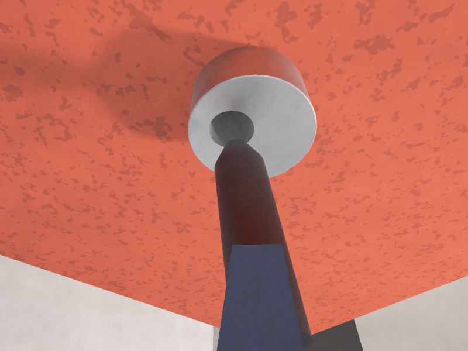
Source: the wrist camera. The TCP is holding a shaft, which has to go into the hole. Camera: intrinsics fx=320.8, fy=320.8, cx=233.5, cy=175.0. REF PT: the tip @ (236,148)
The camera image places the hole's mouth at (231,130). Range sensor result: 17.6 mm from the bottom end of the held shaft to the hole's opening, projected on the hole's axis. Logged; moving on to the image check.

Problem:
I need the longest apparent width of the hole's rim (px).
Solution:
45
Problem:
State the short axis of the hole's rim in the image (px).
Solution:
37
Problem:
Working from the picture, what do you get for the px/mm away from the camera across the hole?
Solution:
1.3
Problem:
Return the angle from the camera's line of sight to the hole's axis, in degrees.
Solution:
35
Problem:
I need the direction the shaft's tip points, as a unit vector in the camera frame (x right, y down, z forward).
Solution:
[-0.11, -0.69, 0.72]
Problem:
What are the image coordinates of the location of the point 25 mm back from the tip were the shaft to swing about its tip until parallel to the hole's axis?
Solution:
(237,179)
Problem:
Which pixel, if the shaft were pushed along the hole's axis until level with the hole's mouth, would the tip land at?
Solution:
(235,130)
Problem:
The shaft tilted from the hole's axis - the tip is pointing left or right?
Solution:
left
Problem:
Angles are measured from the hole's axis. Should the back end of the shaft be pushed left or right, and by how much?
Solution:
Left, 5°
